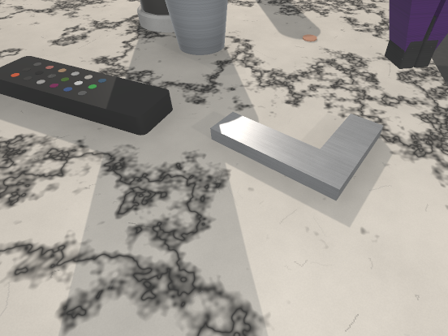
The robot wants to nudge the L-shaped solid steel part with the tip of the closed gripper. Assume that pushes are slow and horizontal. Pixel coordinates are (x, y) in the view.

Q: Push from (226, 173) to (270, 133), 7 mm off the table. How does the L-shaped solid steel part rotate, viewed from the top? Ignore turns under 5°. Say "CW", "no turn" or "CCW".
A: CW
